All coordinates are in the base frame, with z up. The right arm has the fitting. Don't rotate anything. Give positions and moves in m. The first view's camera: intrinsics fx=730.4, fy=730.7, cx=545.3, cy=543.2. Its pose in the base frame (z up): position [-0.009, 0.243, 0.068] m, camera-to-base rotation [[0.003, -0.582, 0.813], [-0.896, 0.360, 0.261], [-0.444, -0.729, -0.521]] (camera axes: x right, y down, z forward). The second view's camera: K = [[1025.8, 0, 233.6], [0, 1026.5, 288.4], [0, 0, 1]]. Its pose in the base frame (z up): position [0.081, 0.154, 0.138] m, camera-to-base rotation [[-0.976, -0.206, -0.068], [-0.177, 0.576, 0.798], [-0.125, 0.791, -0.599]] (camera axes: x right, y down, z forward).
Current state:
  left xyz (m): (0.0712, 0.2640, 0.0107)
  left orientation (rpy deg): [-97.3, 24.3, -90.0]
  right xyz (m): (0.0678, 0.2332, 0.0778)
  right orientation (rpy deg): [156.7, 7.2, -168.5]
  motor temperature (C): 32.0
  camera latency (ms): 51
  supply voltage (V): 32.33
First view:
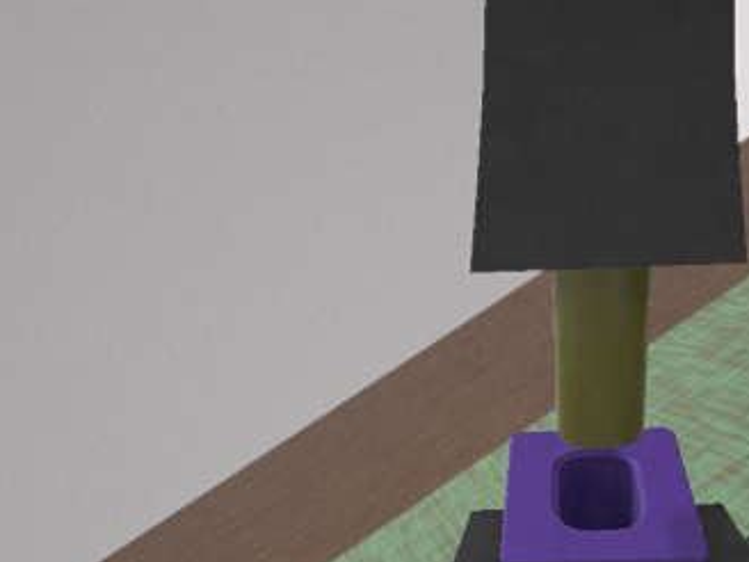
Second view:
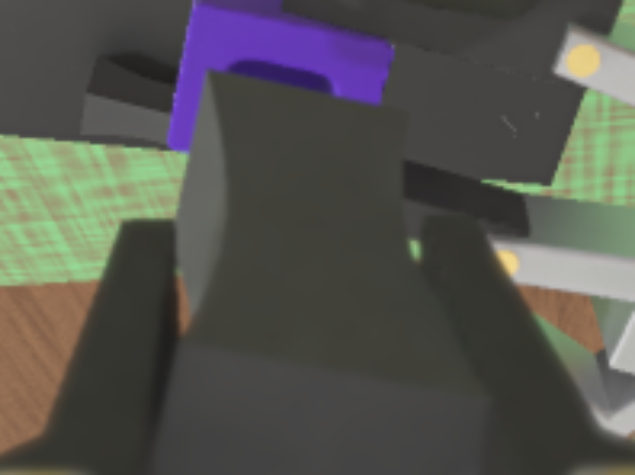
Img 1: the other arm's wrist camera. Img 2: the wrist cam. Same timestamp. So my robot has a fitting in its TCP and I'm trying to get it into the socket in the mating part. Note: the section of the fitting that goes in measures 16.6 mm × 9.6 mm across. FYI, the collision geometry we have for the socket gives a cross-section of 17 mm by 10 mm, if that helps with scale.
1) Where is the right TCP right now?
(0.0678, 0.2332, 0.0778)
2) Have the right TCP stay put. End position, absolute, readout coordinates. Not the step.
(0.0678, 0.2332, 0.0778)
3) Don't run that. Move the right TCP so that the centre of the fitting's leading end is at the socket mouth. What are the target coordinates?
(0.0681, 0.2373, 0.0687)
